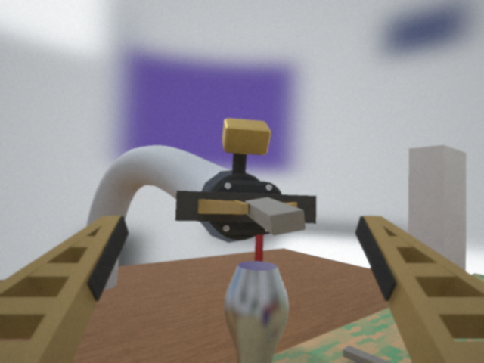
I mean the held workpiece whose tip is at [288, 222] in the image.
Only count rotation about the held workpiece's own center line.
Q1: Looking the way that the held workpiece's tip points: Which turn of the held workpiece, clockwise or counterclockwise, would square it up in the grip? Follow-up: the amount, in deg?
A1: Counterclockwise, 10.9°
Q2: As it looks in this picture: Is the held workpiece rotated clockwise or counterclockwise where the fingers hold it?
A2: Counterclockwise
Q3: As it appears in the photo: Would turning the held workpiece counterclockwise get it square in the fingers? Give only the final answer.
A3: No
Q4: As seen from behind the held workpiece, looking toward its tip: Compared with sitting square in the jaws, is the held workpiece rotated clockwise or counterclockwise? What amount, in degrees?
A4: Clockwise, 10.9°
